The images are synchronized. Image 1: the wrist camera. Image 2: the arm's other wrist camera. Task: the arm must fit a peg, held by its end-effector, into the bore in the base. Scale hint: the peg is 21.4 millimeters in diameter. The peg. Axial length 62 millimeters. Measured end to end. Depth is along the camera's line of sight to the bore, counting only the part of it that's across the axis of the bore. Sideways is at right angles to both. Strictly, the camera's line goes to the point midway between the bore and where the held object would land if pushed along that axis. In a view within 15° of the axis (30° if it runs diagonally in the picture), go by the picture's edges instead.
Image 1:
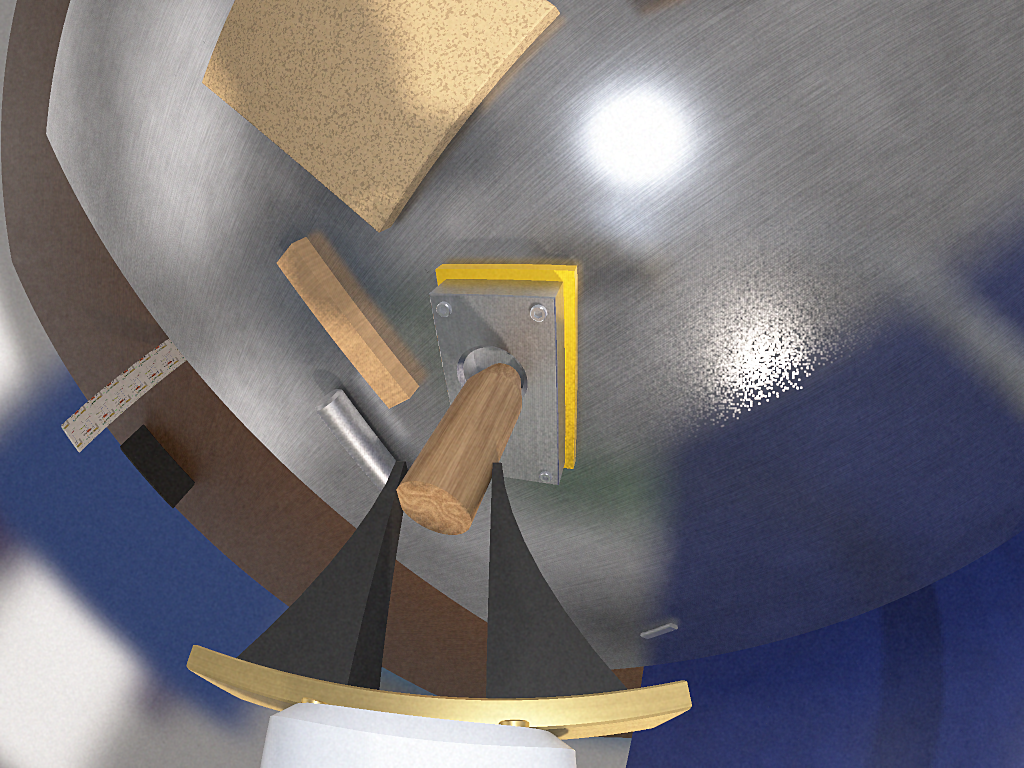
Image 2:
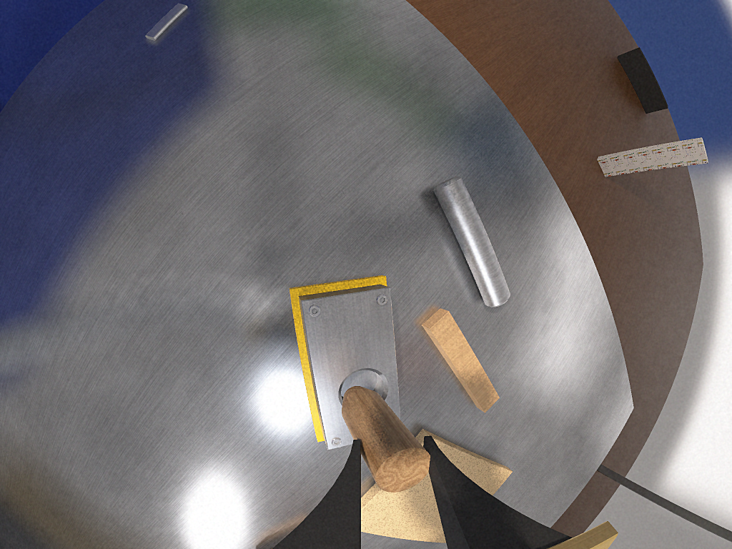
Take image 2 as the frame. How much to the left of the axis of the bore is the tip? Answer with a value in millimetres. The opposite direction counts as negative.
5
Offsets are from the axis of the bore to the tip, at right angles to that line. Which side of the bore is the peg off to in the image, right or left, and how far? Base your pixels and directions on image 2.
Left, 5 mm
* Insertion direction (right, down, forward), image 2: [-0.31, -0.07, 0.95]
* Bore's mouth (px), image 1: (491,378)
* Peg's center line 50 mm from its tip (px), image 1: (449,477)
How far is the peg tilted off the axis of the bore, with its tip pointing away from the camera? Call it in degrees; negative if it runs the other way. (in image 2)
0
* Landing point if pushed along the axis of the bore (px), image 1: (504,376)
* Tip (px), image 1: (503,378)
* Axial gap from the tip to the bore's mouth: 1 mm
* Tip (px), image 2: (355,397)
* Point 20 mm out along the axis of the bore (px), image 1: (472,410)
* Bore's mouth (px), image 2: (364,392)
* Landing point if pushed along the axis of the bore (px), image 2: (355,395)
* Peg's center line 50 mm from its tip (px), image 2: (391,452)
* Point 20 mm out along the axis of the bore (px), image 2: (376,409)
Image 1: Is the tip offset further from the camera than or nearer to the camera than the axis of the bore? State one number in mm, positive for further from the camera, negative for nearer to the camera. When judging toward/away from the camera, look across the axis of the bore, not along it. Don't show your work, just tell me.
-4
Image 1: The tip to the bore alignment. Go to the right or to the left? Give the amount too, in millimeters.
Left, 4 mm
